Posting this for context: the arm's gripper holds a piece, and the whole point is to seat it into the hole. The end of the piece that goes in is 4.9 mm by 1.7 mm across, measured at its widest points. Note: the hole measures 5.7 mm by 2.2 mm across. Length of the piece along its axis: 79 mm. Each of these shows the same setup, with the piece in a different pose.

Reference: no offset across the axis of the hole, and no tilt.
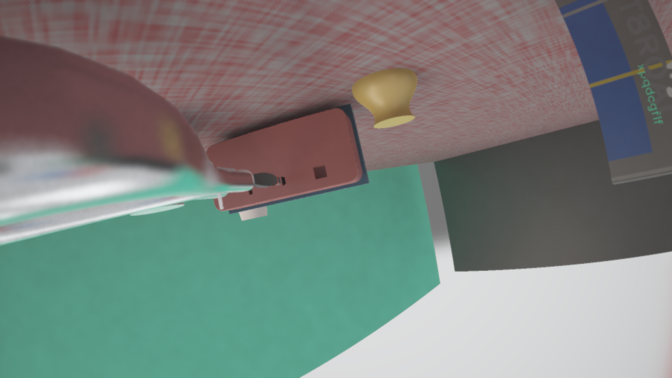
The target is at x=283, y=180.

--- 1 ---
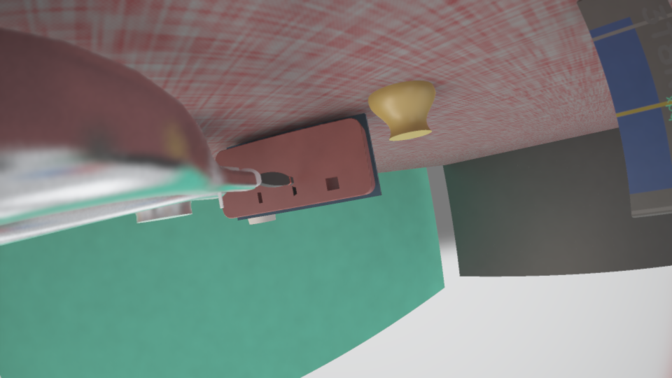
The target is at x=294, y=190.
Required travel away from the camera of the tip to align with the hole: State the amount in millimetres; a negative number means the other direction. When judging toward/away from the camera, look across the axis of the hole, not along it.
0.6
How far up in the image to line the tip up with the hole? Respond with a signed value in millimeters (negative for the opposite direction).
-5.6
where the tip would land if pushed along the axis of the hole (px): x=295, y=180

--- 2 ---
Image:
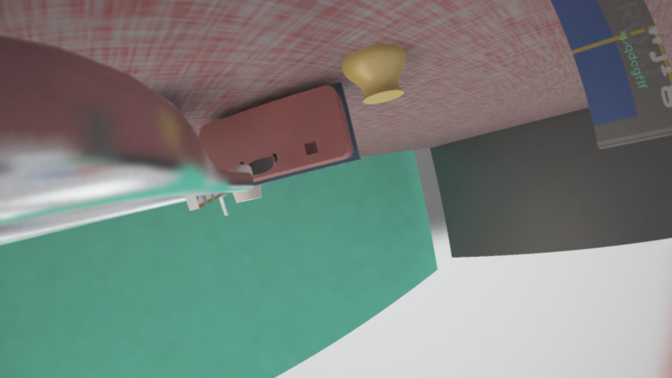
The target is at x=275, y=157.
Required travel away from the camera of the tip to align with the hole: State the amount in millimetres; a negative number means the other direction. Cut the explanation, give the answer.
3.5
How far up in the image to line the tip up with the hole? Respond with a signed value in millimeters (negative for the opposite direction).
1.3
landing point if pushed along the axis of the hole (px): x=280, y=160

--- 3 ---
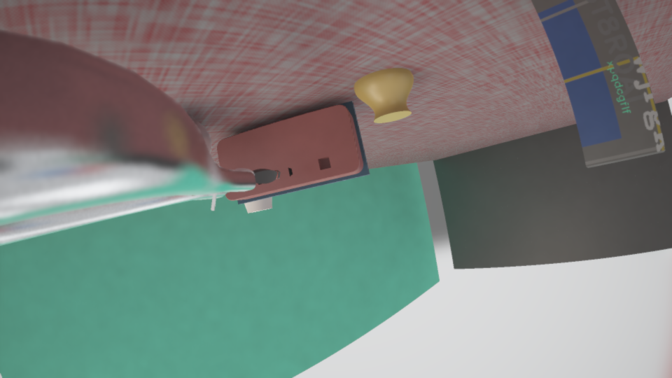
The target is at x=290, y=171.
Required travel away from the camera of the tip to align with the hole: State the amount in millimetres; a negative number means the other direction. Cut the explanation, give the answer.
1.0
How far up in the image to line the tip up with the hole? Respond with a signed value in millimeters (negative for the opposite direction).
2.5
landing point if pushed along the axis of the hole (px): x=291, y=176

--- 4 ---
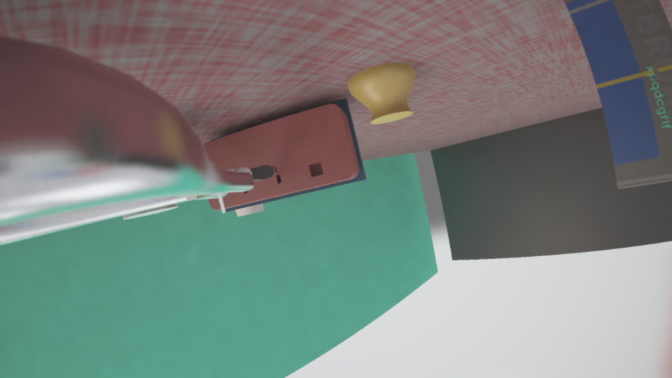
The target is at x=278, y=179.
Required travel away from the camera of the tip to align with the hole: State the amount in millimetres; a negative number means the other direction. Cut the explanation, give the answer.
-0.8
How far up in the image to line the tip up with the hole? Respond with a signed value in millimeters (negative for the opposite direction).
-4.9
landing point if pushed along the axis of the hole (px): x=277, y=170

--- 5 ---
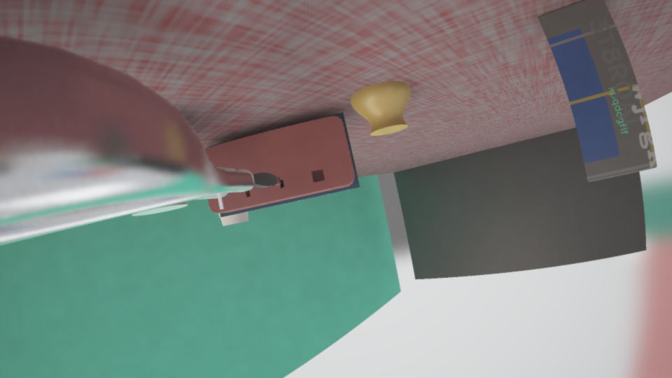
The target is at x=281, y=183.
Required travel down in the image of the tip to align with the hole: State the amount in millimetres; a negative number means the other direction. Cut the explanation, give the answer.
1.1
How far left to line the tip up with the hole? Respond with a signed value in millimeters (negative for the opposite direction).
1.3
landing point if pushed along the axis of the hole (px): x=283, y=181

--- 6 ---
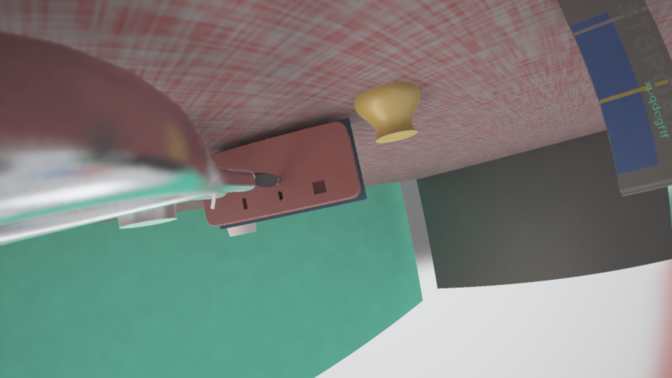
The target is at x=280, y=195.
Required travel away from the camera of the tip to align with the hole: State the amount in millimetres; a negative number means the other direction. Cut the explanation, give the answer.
-1.8
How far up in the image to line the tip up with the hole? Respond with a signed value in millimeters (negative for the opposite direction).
-8.0
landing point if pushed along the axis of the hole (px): x=279, y=180
